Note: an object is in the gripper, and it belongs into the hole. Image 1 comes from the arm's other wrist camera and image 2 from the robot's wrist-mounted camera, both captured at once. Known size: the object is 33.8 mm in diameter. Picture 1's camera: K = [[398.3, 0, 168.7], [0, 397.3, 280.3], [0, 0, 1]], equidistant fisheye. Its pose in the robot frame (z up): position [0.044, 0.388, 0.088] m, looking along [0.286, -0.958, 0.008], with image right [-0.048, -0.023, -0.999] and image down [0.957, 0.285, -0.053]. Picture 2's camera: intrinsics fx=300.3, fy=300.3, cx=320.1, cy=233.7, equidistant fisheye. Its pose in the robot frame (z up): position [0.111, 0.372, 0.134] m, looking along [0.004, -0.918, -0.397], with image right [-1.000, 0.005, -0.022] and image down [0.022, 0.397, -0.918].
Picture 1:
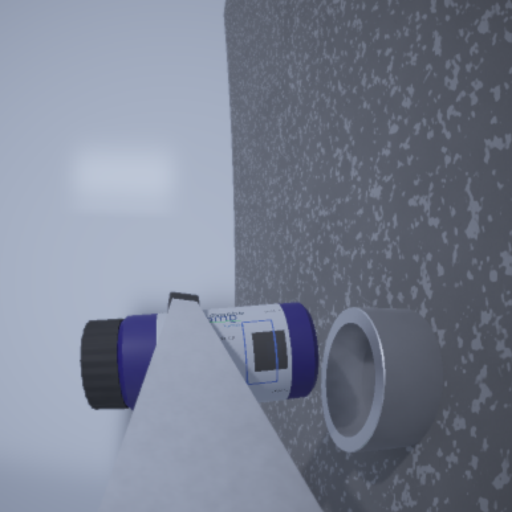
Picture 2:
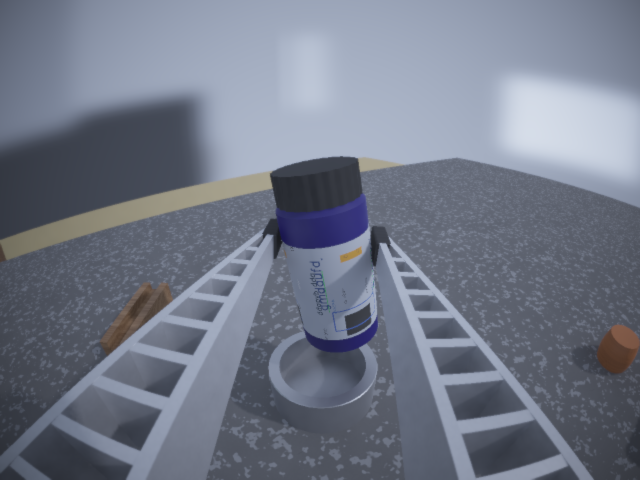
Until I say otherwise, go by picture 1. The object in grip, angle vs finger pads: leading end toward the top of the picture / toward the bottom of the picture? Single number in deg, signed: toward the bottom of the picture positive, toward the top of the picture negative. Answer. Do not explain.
-13
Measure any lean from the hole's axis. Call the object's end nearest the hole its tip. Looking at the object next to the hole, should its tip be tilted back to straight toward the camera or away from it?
Its tip should be tilted back away from the camera.
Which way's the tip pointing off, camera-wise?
Toward the camera.
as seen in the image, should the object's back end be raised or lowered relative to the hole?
it should be raised.
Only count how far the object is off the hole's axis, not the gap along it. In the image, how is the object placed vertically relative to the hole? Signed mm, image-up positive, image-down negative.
+11.1 mm
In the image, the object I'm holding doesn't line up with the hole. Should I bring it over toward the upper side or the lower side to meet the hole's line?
lower
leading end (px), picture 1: (306, 349)
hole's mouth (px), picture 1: (347, 380)
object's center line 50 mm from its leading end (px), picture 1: (164, 361)
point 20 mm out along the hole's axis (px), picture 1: (295, 380)
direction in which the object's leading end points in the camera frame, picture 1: [1.00, -0.08, -0.06]
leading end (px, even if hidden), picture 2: (341, 329)
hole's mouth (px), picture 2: (322, 363)
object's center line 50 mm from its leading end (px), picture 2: (324, 230)
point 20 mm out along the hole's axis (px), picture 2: (321, 333)
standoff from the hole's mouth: 16.1 mm
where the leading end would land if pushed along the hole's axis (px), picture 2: (341, 353)
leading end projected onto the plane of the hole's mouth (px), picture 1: (346, 349)
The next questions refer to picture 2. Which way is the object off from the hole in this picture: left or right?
right
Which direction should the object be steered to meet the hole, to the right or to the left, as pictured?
It should be steered to the left.
